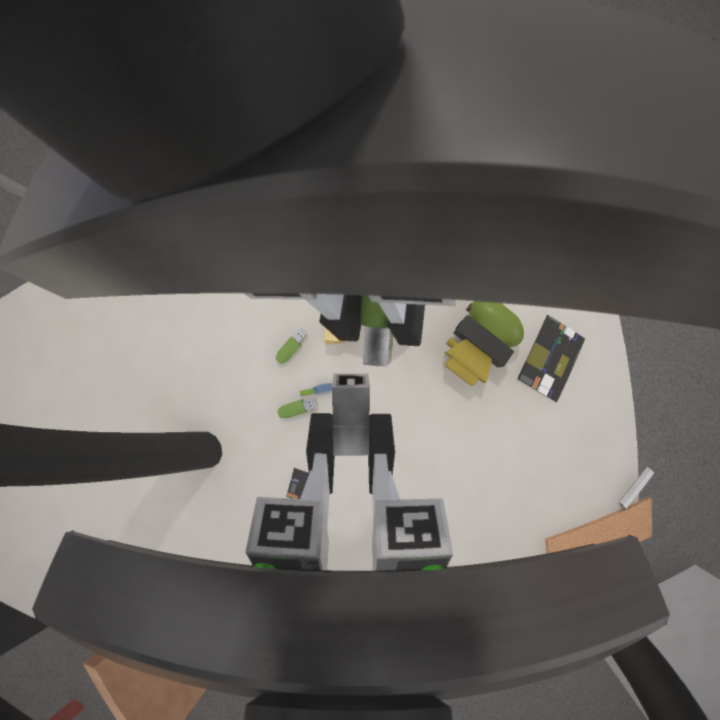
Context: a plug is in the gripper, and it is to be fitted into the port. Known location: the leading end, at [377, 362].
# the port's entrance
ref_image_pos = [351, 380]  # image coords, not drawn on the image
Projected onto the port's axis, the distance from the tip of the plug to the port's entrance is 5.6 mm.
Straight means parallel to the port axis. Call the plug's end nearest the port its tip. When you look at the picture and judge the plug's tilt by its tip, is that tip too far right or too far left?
The tip is too far left.

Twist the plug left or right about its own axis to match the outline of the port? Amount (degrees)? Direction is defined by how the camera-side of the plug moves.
19 degrees right

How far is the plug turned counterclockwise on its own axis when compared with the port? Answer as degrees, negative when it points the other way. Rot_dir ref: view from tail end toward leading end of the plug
-19

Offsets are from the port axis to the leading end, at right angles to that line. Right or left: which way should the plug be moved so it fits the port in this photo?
left

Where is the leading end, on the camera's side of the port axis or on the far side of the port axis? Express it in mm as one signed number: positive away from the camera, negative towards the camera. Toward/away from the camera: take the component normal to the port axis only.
+0.4
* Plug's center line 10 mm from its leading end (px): [379, 330]
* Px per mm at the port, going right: 3.2
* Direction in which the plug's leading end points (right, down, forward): [-0.05, 0.96, 0.27]
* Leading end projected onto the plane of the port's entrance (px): [377, 379]
